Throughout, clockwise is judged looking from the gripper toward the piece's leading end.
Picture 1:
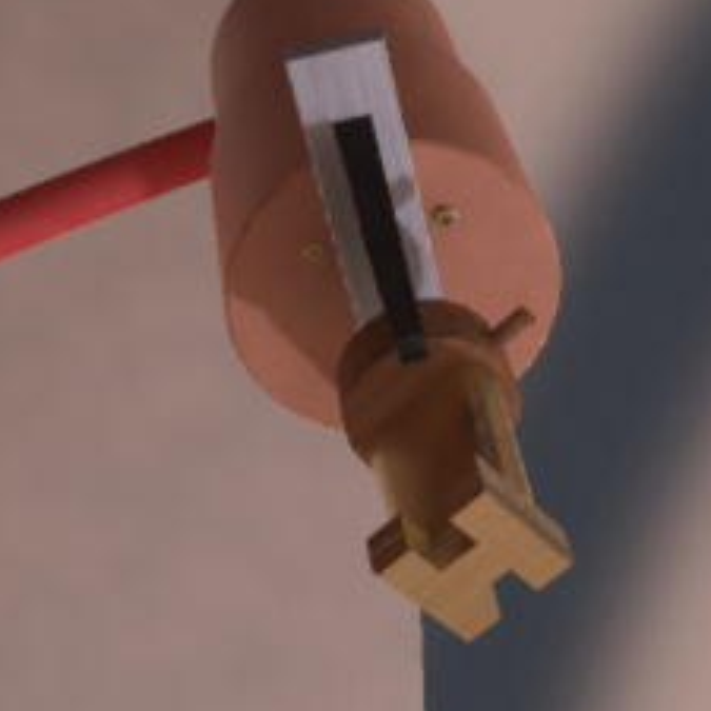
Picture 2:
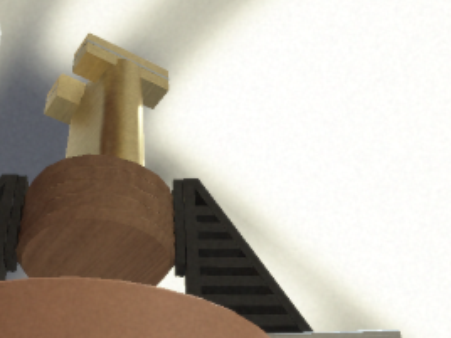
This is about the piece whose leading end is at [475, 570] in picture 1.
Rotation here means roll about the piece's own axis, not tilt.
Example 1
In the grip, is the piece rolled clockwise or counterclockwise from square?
clockwise
